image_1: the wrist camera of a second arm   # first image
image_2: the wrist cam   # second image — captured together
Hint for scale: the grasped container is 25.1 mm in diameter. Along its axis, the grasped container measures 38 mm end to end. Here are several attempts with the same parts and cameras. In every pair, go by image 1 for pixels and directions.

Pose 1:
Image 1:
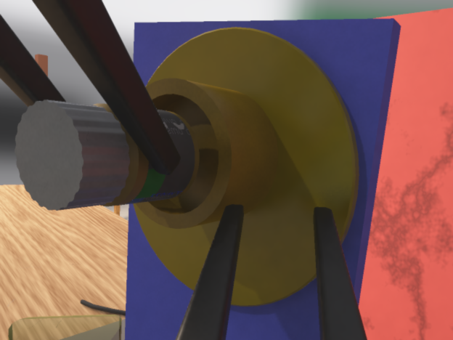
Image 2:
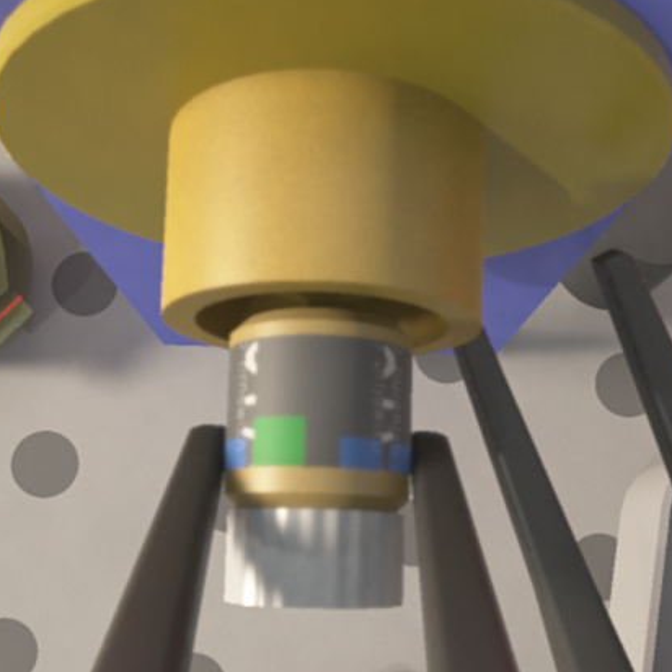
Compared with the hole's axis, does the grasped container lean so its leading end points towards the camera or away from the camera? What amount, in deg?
0 degrees
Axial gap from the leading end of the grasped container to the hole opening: 0.1 mm

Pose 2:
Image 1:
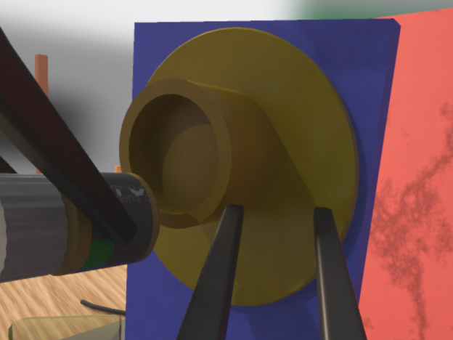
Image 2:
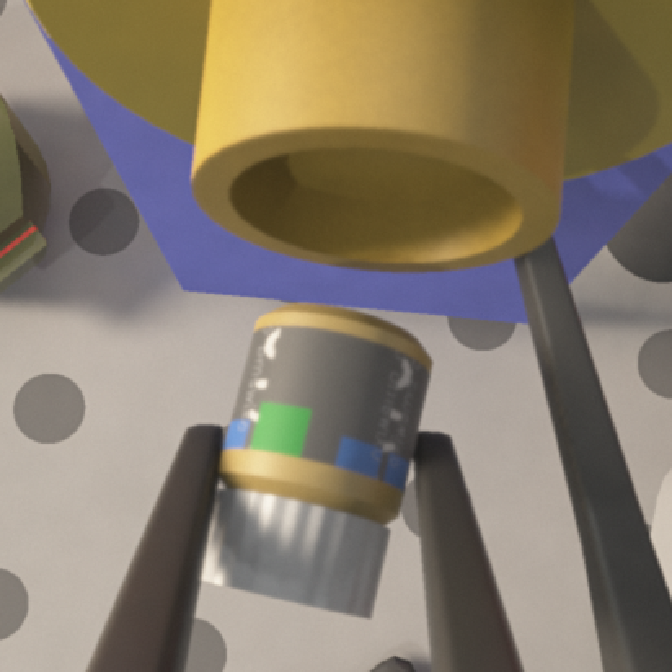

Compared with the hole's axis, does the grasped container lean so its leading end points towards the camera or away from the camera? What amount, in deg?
Towards, 7 degrees
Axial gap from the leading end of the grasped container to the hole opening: 10.4 mm

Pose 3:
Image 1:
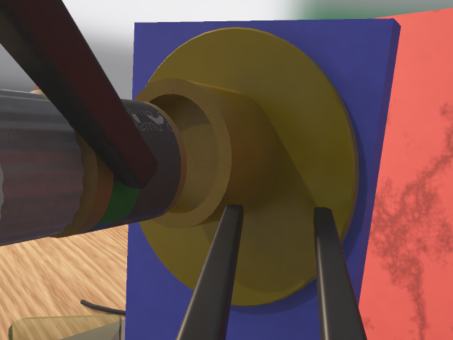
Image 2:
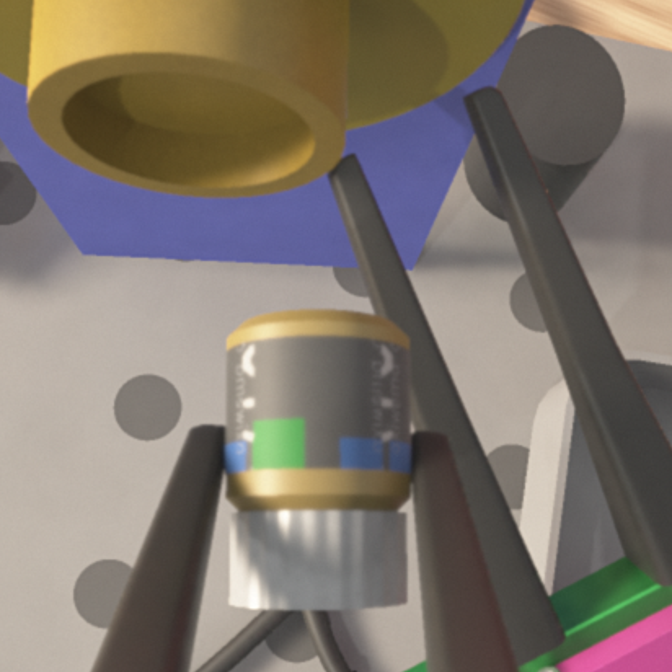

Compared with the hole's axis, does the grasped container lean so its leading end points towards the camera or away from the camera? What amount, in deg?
Away, 2 degrees
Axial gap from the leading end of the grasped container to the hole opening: 27.0 mm

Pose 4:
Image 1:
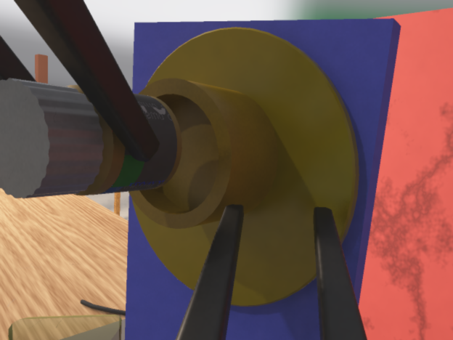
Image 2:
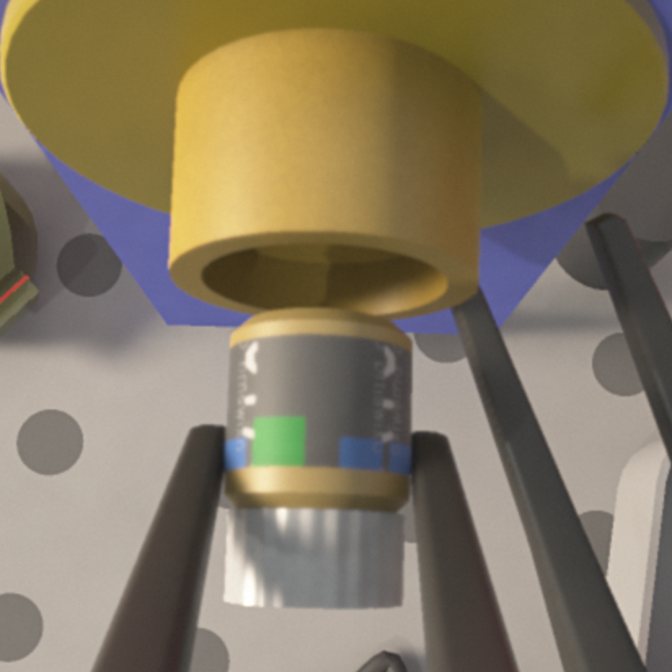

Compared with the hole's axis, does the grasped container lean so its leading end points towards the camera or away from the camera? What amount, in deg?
0 degrees
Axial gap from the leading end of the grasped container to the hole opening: 7.3 mm

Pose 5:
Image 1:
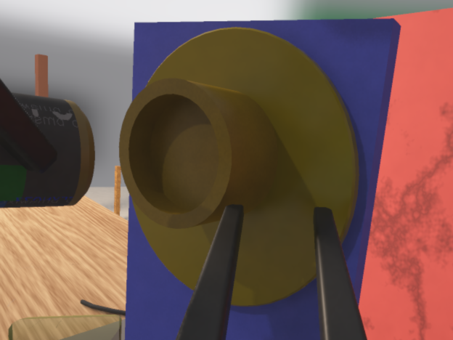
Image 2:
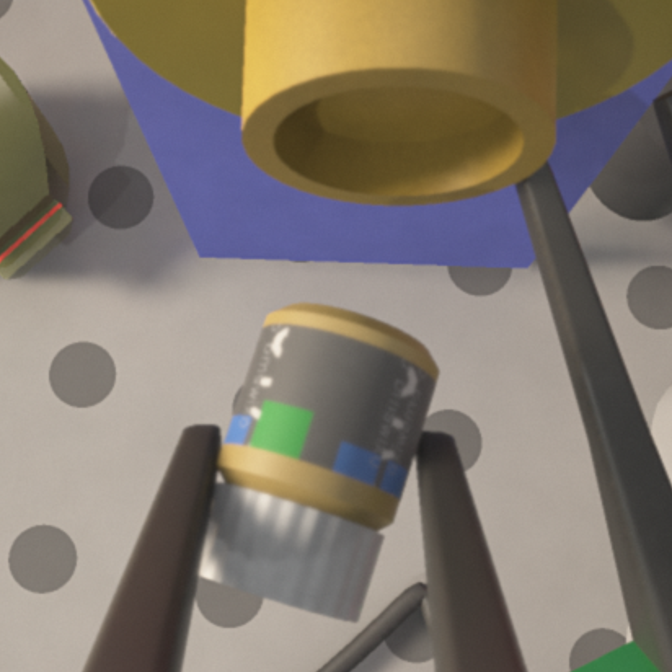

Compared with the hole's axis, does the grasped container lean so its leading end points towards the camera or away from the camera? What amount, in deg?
Towards, 16 degrees
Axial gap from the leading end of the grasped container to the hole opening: 26.8 mm
